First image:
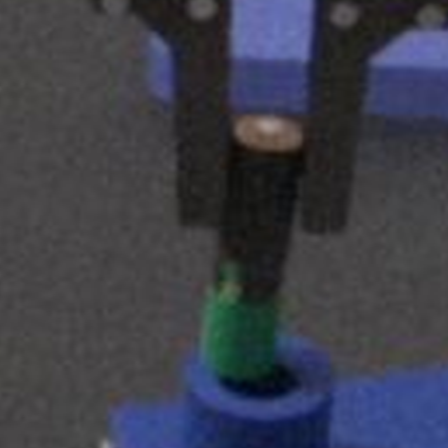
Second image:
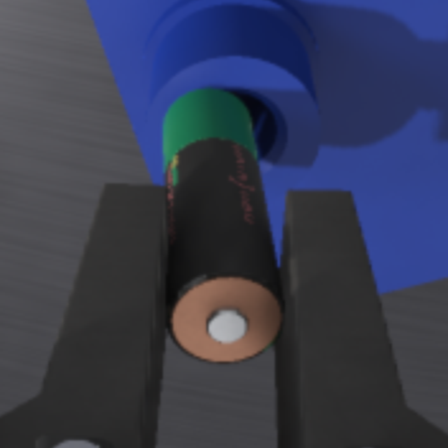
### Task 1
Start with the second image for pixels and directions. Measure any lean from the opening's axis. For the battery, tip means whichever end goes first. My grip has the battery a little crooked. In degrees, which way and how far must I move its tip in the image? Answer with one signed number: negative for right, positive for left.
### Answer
-3°
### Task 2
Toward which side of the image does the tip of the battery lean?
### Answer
Left
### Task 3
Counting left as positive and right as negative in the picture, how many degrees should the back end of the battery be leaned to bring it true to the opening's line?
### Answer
3°
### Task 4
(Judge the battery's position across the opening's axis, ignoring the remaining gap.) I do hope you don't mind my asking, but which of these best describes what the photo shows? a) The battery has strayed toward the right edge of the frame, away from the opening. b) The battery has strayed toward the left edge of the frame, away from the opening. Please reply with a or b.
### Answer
b
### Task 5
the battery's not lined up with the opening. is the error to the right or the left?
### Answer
to the left
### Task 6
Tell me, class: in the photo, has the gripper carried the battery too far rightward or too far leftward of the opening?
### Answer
It has carried it too far leftward.
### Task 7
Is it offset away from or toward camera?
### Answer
Toward
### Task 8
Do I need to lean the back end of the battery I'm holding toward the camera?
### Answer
No.
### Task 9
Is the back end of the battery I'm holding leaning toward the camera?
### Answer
Yes.
